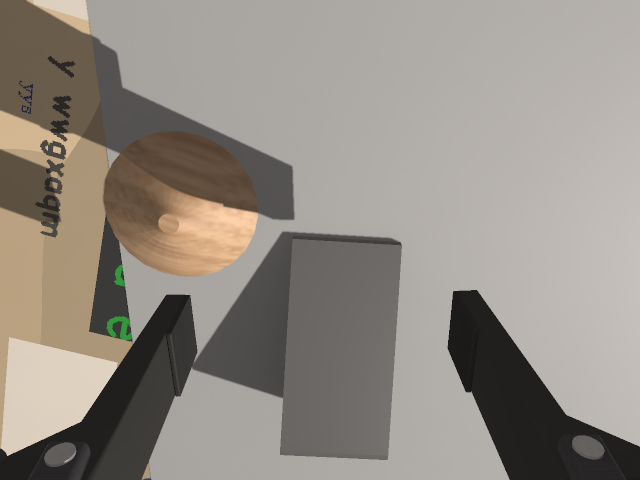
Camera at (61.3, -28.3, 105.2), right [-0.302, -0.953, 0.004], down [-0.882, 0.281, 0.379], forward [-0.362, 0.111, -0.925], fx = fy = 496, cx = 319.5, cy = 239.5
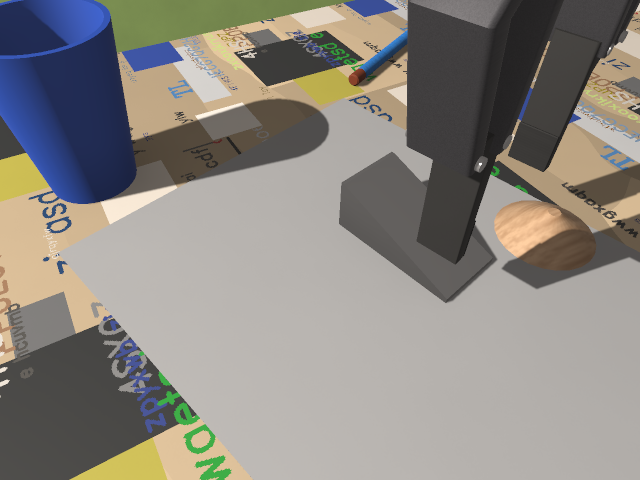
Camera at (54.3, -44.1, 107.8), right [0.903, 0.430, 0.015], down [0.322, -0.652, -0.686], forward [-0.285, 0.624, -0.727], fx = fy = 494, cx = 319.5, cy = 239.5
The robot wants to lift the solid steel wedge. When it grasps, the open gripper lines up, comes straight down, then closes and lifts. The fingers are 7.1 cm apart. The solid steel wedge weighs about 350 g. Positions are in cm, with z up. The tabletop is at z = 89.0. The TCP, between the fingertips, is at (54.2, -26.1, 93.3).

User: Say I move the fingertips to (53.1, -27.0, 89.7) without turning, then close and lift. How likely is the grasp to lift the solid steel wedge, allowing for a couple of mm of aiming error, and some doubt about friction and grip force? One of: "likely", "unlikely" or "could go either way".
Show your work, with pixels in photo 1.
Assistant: Open fingertips: (252, 290) and (455, 287)
Their height above the table: 0.7 cm
Way in: clear.
The fingers overlap it by 0.6 cm from their tips.
Width at the pads: 3.9 cm
Once gripped, the pads press on it about 15° from head-on.
Weight: about 350 g
Center of mass: (337, 363), 2.7 cm horizontally from the middle of where it's gripped
The pads can hold that.
Answer: likely

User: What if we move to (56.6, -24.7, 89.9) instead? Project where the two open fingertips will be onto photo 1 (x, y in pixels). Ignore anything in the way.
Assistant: (149, 221) and (367, 218)

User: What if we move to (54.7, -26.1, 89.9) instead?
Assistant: (212, 260) and (422, 257)

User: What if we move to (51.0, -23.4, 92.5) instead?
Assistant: (161, 414) and (382, 411)

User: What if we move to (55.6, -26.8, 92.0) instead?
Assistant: (208, 256) and (453, 253)

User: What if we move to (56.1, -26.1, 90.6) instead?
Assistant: (190, 229) and (416, 225)

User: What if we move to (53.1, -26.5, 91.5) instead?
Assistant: (232, 321) and (456, 318)
